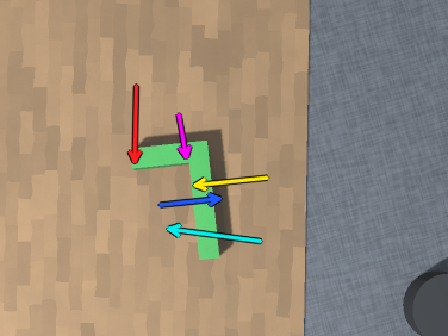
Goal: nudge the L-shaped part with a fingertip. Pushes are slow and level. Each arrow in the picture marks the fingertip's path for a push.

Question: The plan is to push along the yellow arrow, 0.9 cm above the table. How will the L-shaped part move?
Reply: It slides along with almost no turn.
